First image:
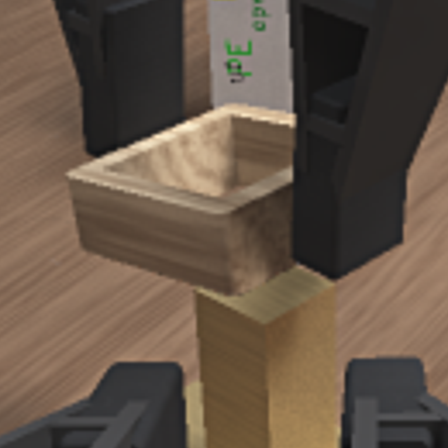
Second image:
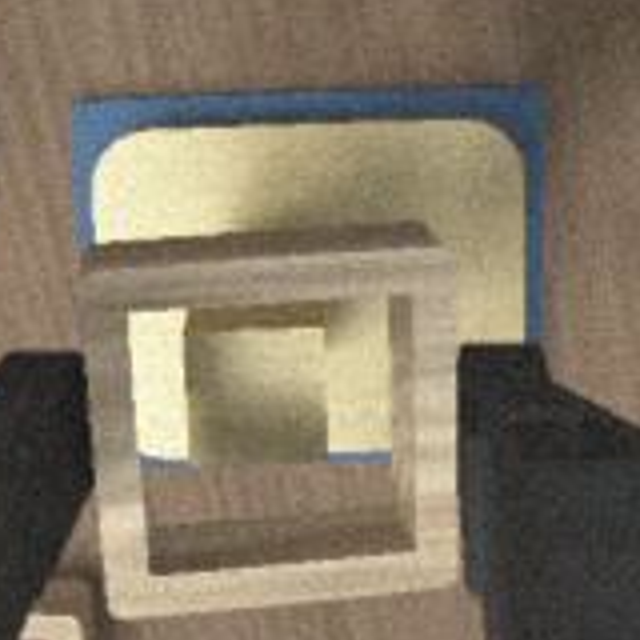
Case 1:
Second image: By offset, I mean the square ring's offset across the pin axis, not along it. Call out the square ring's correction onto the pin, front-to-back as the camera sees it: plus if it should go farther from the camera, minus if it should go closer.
+4 mm

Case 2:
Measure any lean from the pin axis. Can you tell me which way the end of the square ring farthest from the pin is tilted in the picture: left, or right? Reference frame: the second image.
Right

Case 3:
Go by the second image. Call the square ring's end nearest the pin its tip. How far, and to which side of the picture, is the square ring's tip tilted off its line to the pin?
8° to the left

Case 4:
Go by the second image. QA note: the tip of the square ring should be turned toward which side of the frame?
Right

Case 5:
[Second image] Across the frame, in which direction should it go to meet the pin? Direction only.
left

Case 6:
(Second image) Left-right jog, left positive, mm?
1 mm
